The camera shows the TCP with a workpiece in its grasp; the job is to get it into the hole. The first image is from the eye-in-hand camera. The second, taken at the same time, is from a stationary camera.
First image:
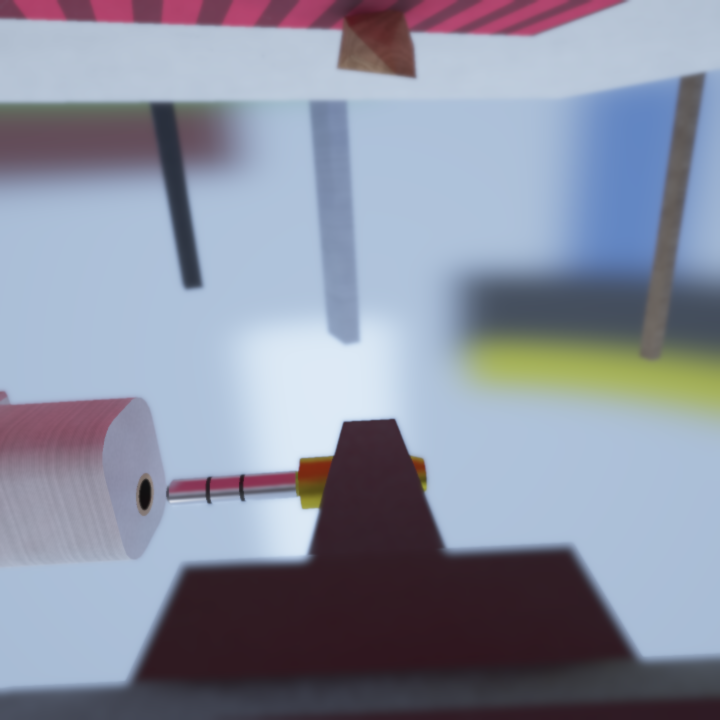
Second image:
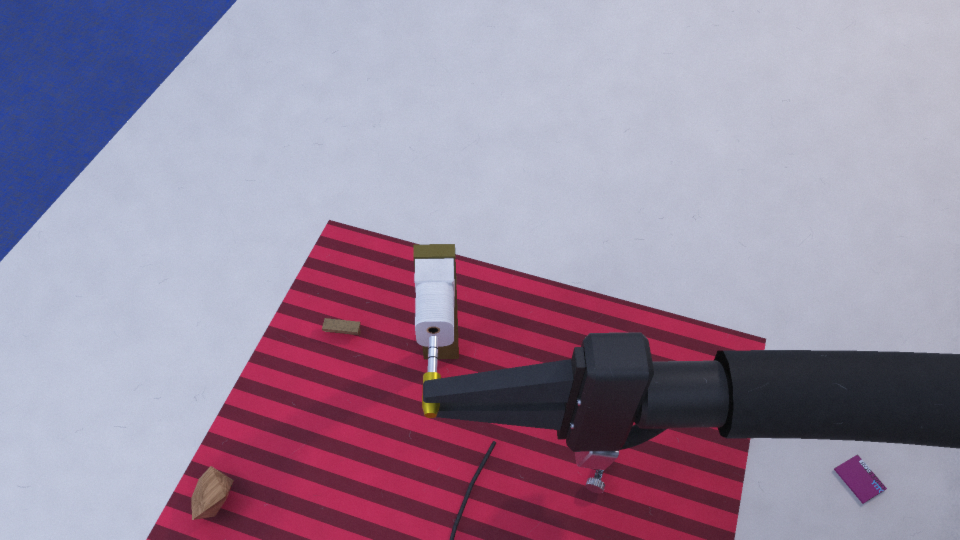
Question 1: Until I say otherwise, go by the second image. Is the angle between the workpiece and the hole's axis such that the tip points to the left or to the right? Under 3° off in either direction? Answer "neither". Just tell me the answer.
neither
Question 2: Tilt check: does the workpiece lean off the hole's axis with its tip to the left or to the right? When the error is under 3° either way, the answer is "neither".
neither
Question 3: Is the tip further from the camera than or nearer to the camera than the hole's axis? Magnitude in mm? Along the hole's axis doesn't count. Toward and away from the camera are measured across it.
0.1 mm further
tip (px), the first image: (169, 493)
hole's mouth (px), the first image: (145, 494)
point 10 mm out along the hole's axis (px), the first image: (188, 491)
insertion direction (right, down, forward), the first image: [-1.00, 0.06, 0.00]
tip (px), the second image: (433, 337)
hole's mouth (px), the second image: (433, 330)
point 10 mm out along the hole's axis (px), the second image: (433, 342)
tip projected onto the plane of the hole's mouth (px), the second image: (433, 330)
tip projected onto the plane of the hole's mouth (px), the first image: (144, 494)
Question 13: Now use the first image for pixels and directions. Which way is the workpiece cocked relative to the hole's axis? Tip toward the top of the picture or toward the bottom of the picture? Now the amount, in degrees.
1° down
